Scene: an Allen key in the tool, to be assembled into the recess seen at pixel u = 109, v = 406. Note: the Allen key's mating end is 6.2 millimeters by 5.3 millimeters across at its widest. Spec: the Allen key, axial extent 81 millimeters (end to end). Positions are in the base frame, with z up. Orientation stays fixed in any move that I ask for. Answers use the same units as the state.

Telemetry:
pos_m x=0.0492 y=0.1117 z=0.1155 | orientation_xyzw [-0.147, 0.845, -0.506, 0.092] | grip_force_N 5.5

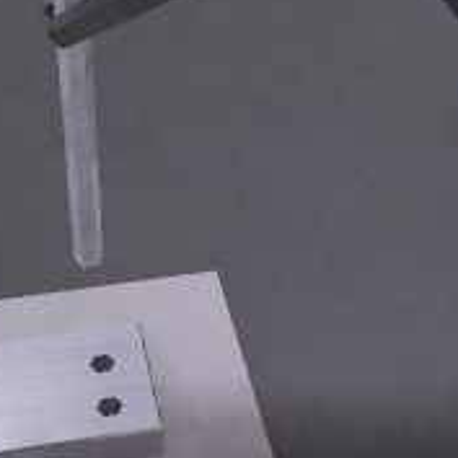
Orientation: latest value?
[-0.147, 0.845, -0.506, 0.092]
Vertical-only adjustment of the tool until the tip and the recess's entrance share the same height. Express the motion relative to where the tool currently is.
x=0.0000 y=0.0000 z=-0.0431
